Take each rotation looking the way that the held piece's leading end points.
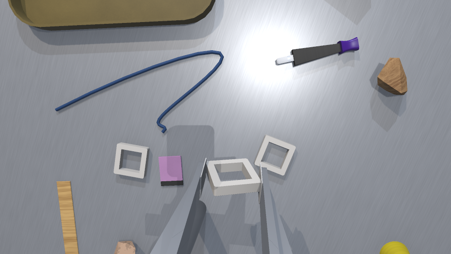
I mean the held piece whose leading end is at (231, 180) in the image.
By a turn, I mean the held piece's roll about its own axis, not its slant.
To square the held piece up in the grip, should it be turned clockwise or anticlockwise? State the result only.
Clockwise
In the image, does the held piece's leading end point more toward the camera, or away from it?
Away
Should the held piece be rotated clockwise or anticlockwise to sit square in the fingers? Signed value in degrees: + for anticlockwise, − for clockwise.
-18
